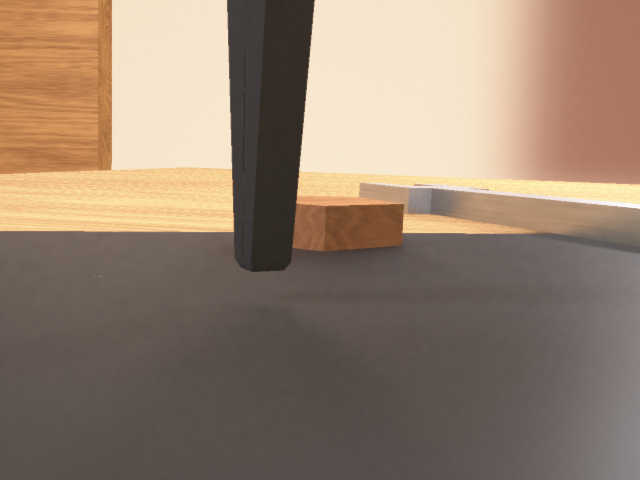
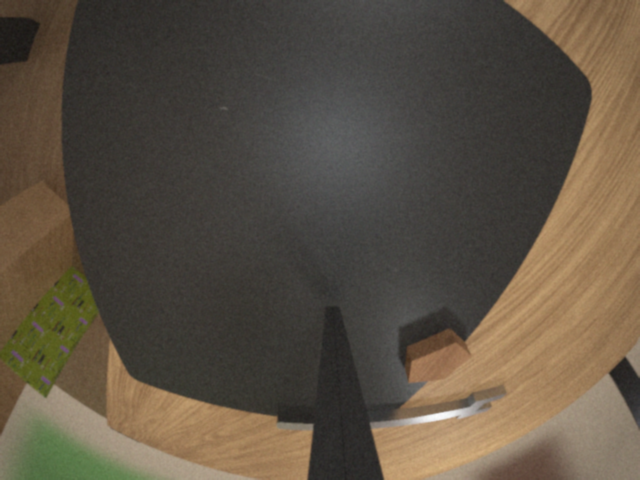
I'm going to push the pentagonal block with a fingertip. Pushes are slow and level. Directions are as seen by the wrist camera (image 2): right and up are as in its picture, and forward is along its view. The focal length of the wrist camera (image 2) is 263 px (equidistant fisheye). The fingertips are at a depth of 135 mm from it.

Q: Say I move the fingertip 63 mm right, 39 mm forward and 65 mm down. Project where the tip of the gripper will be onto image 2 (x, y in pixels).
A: (410, 373)

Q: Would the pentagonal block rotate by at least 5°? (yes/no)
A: yes

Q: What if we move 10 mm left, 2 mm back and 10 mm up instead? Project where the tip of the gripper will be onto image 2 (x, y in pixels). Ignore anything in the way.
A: (312, 292)
